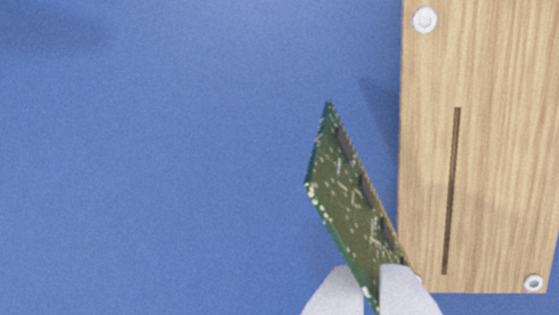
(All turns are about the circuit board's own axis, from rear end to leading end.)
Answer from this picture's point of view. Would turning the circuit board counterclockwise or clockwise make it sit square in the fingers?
clockwise

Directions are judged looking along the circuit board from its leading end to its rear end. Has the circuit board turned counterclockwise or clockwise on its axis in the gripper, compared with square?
clockwise

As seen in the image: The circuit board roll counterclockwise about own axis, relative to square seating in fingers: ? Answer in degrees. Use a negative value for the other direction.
24
